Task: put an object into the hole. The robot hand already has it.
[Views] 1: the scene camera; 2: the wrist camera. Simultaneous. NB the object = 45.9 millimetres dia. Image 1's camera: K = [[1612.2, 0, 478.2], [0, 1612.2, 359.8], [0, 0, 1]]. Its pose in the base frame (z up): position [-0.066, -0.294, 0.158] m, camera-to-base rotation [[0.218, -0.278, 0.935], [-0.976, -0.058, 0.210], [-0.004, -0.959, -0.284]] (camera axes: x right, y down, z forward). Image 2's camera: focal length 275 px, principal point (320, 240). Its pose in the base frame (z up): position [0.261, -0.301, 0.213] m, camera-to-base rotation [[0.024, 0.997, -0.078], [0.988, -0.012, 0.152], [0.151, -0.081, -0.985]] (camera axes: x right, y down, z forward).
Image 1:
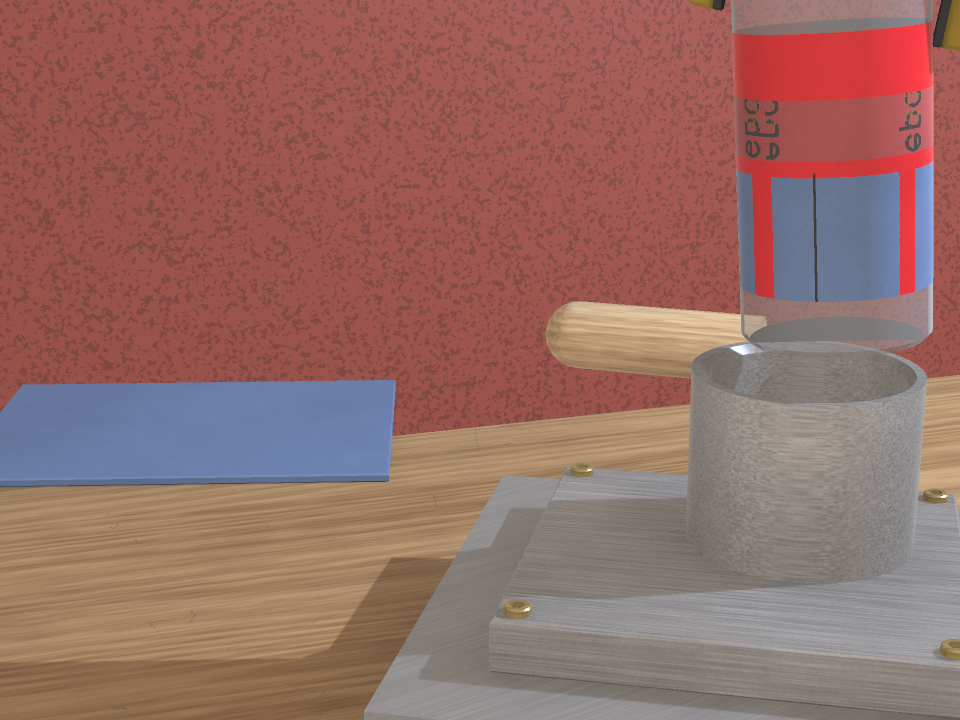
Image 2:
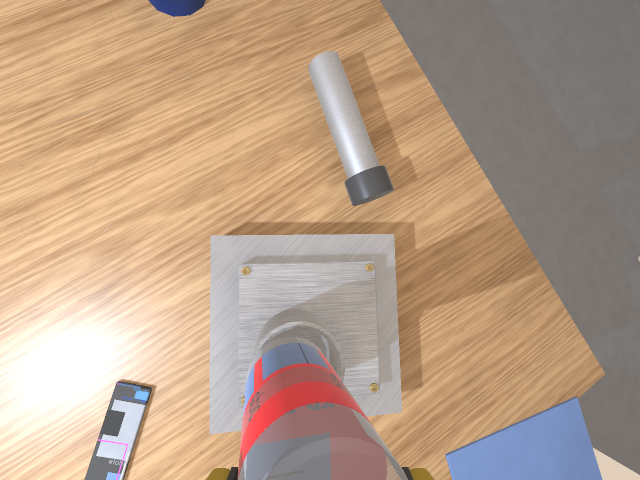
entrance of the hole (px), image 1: (807, 370)
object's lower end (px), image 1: (836, 336)
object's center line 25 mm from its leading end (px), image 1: (834, 236)
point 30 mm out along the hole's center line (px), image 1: (814, 252)
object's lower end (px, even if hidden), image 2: (288, 377)
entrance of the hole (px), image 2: (298, 370)
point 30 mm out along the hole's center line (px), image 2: (302, 393)
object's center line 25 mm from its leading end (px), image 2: (294, 399)
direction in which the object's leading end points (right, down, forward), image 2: [-0.22, 0.06, 0.97]
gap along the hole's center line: 9.1 mm
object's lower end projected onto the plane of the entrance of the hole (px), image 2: (287, 370)
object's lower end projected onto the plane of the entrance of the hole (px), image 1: (833, 371)

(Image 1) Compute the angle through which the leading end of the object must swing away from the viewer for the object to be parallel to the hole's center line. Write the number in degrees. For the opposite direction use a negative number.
1.0

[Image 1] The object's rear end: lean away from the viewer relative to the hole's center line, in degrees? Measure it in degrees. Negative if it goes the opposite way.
1.0

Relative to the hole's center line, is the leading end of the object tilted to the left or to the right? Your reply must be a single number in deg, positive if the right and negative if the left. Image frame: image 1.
4.1

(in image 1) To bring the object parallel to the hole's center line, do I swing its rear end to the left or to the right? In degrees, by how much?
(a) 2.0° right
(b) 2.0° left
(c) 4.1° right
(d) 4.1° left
c

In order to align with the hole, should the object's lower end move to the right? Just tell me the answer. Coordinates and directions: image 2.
yes

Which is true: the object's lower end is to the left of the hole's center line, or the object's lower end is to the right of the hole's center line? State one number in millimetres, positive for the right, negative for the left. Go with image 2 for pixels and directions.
-6.3
